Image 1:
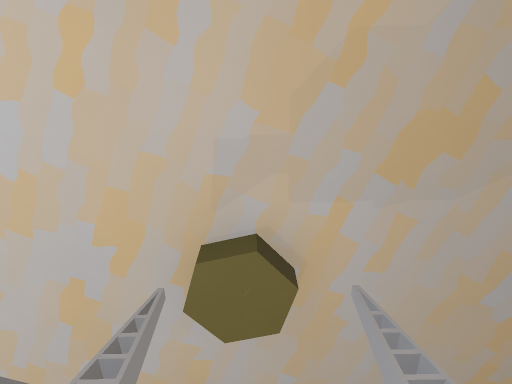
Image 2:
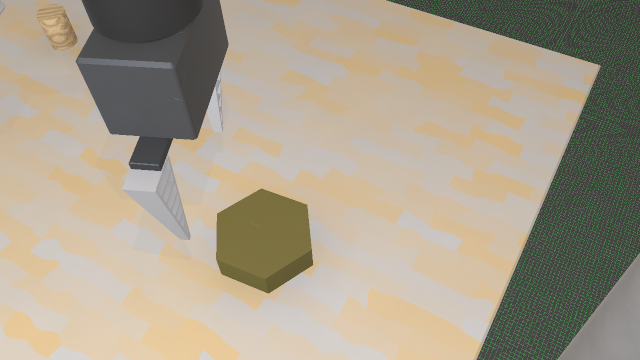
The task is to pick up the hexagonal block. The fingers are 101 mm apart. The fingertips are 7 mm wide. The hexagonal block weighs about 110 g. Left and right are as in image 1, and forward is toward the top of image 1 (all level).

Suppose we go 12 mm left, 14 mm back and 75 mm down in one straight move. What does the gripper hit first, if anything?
The table
